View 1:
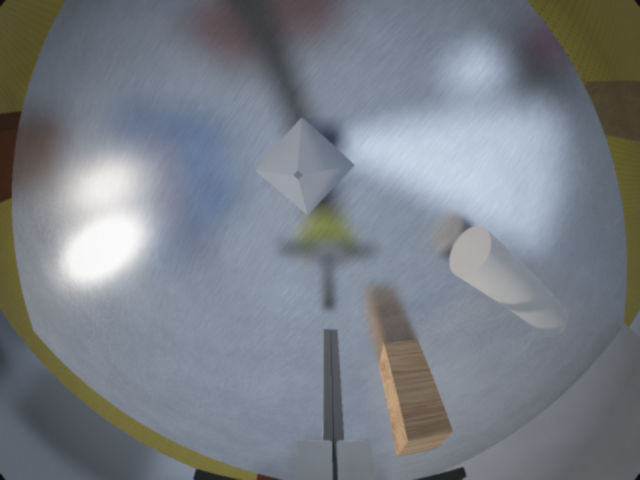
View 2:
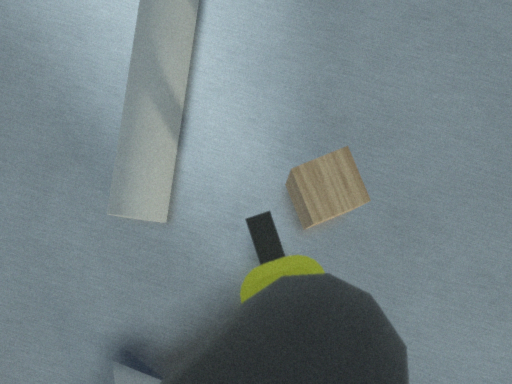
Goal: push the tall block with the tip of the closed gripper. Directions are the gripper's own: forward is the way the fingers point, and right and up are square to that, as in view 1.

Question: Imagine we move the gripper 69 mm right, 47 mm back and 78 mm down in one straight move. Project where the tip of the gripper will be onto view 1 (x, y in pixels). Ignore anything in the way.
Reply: [410, 434]

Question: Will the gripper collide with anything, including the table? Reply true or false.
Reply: true

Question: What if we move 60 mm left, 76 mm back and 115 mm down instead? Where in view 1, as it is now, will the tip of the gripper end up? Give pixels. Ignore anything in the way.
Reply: [249, 476]
